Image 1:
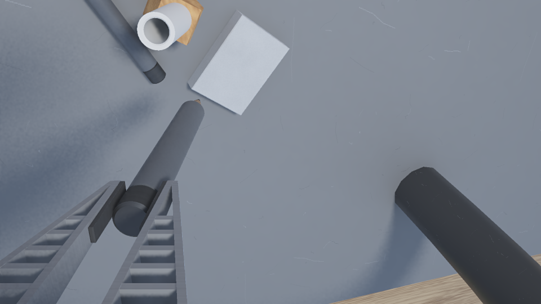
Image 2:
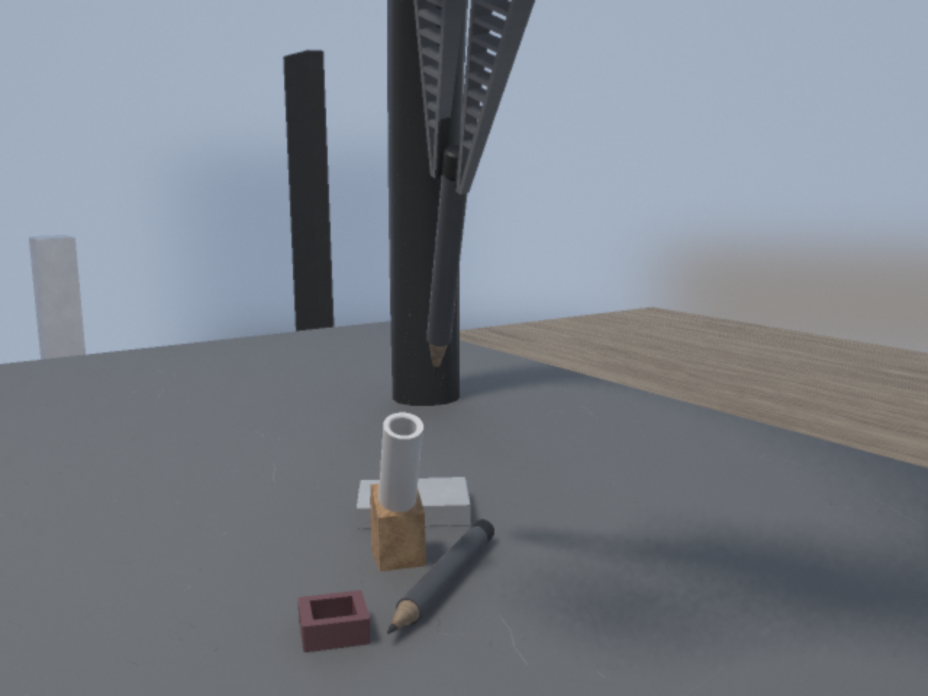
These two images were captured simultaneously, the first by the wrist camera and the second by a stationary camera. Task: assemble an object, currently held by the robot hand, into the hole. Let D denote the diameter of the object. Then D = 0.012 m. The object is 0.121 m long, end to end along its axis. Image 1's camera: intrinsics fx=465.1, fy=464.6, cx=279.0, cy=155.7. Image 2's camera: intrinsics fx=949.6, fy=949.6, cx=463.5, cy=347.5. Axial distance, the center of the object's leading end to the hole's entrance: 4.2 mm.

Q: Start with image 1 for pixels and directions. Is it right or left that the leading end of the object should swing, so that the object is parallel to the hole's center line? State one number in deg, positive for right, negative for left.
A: 0
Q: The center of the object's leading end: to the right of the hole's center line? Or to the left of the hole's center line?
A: Right
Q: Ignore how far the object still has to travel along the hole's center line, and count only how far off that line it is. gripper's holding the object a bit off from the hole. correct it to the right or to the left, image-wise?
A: to the left
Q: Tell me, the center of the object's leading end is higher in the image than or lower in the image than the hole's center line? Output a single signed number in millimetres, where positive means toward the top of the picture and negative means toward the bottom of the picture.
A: -34.7
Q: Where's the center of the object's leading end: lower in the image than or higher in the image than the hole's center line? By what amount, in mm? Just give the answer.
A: 34.7 mm lower
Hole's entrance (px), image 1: (156, 31)
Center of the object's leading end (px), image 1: (198, 100)
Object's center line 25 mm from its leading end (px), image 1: (190, 115)
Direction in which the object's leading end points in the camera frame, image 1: [0.00, -0.40, 0.92]
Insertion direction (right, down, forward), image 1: [0.00, -0.40, 0.92]
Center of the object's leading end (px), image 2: (435, 372)
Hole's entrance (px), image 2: (403, 425)
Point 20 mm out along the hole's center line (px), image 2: (406, 392)
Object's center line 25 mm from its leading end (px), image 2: (439, 332)
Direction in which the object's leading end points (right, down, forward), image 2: [-0.10, 0.81, 0.58]
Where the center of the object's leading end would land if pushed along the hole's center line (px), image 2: (434, 379)
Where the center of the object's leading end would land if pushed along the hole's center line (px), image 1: (200, 97)
